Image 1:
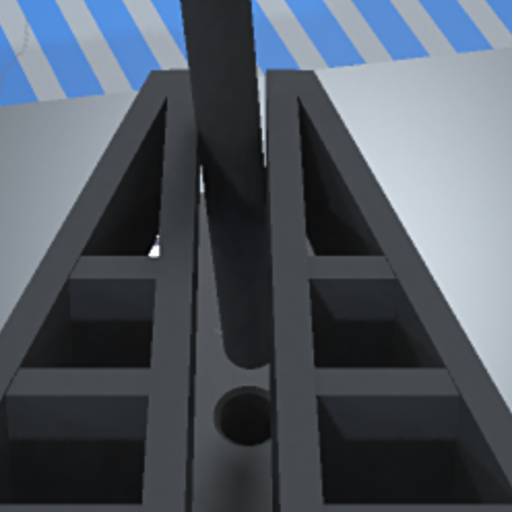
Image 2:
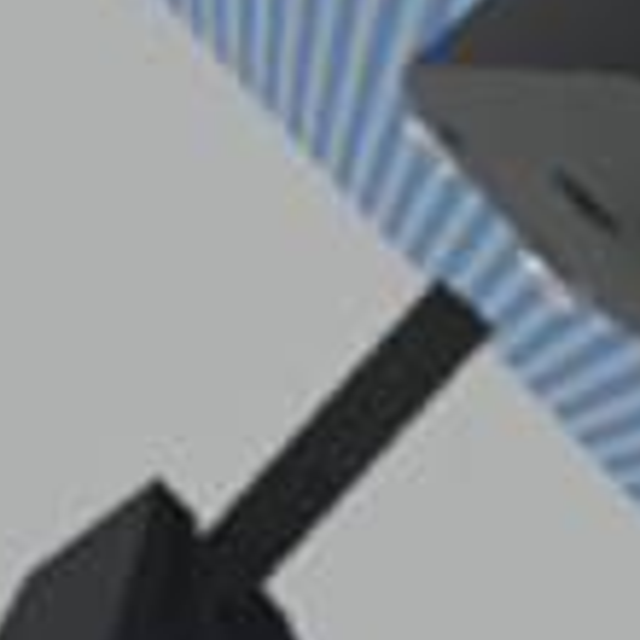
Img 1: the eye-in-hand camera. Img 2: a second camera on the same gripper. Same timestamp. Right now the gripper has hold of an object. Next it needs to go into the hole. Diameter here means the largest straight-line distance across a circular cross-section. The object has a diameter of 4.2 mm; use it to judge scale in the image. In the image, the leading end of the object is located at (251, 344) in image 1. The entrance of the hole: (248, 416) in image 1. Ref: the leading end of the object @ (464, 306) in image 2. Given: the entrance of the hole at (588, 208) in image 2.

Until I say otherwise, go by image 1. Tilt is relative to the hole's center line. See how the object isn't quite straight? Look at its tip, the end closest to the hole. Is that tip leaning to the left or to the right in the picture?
Right
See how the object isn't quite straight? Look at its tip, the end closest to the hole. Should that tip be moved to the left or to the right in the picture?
Left
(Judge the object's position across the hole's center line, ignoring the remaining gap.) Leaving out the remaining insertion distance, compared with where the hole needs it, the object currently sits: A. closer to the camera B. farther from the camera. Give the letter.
B
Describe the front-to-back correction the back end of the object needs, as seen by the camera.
Leaning away from the camera
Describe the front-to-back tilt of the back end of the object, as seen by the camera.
Leaning toward the camera
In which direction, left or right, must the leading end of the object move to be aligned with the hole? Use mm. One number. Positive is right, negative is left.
-0.1
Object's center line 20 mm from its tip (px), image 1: (235, 190)
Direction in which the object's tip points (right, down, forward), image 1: [0.06, 0.67, 0.74]
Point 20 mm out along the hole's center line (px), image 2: (297, 477)
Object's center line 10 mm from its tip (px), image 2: (332, 450)
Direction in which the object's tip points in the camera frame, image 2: [0.68, -0.74, 0.05]
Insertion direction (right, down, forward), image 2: [0.73, -0.68, 0.00]
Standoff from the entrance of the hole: 7.8 mm
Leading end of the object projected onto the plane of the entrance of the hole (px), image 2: (576, 202)
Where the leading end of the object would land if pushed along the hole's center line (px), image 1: (250, 402)
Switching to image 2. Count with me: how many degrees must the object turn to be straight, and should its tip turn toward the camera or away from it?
3 degrees, toward the camera.
